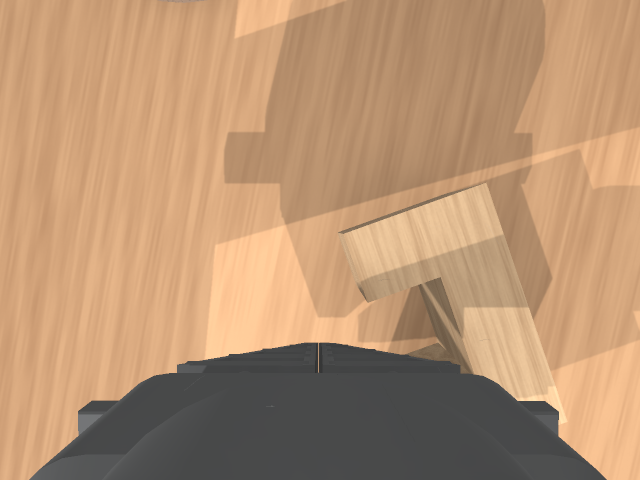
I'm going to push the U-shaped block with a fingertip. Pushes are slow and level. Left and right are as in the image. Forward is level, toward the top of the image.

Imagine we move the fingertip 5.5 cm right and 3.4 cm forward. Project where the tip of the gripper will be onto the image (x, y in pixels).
[467, 265]

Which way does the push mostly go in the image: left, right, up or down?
right

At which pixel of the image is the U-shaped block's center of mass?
[446, 311]

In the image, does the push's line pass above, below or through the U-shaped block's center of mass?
Above it

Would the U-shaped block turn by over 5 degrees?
Yes.

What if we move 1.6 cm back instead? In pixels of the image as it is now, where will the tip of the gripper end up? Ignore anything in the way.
[318, 400]

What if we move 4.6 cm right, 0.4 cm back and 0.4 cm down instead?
[438, 363]

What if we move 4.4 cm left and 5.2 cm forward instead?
[197, 218]

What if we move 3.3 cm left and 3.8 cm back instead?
[231, 457]

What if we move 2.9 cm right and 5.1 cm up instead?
[445, 441]

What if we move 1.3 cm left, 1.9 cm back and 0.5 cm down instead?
[285, 402]
